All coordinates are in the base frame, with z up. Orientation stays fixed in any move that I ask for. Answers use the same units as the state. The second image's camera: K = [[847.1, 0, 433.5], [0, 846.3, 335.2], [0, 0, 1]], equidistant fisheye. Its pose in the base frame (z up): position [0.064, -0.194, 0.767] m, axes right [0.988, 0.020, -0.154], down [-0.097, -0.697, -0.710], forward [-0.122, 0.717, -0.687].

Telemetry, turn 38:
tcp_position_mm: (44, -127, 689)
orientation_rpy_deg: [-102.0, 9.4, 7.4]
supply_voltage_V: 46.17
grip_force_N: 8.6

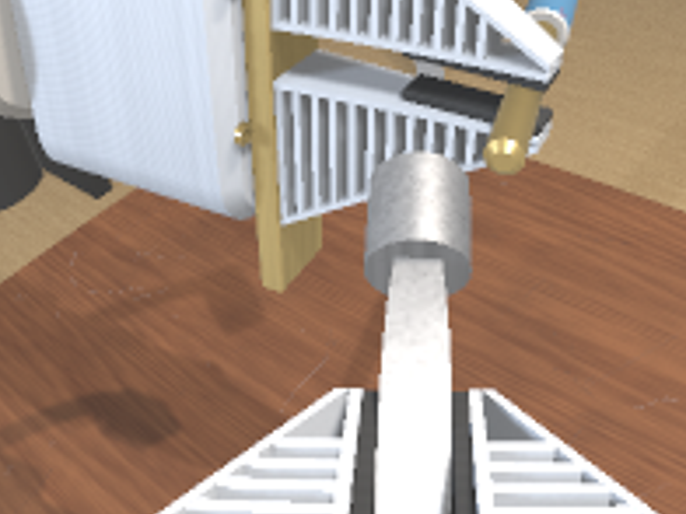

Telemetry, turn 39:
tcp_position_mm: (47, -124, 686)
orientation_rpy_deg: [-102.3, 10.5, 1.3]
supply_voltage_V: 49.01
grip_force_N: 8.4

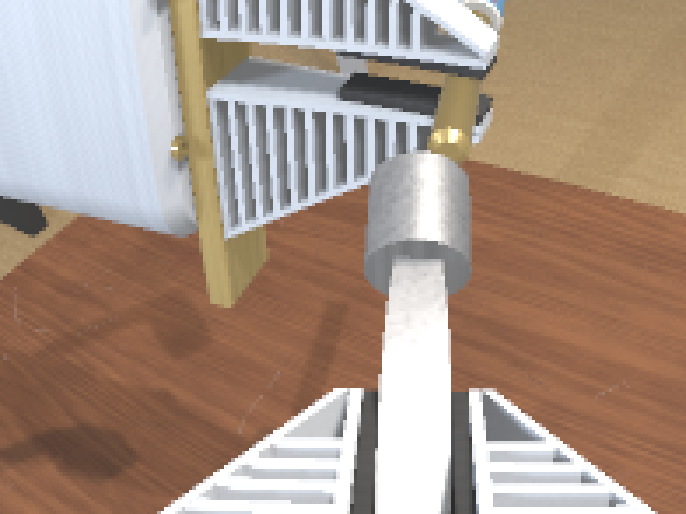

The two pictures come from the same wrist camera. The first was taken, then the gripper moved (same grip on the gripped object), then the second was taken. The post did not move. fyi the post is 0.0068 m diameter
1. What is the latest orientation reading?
[-102.3, 10.5, 1.3]
